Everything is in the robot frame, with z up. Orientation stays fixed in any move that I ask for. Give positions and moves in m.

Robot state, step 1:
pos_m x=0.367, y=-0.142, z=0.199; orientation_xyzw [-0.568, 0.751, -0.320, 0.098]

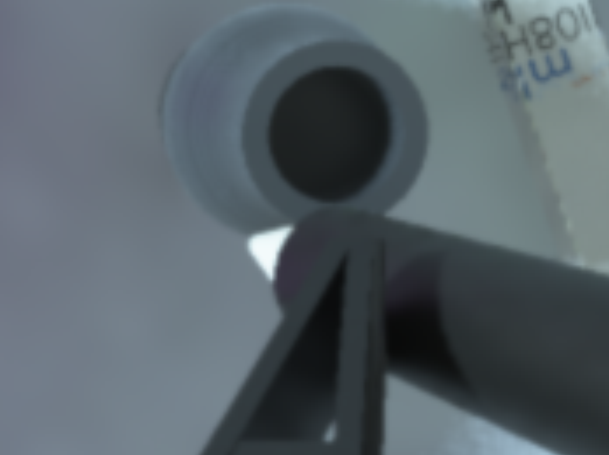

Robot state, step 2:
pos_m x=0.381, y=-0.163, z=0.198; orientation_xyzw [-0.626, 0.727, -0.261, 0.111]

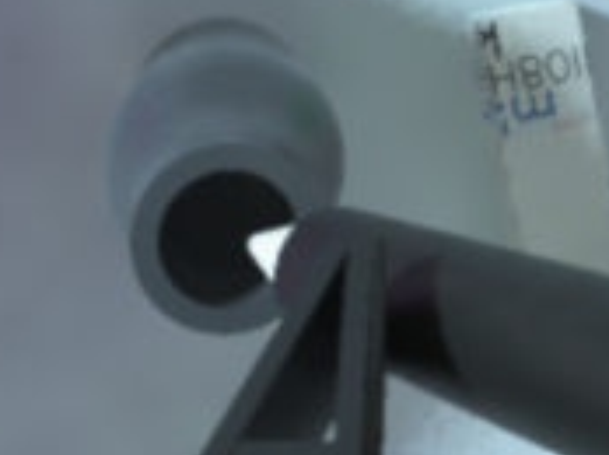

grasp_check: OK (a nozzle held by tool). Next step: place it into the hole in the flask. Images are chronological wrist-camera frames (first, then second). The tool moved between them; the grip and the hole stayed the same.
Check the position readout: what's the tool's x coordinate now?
0.381

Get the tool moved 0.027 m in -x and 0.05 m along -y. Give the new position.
x=0.354, y=-0.213, z=0.198
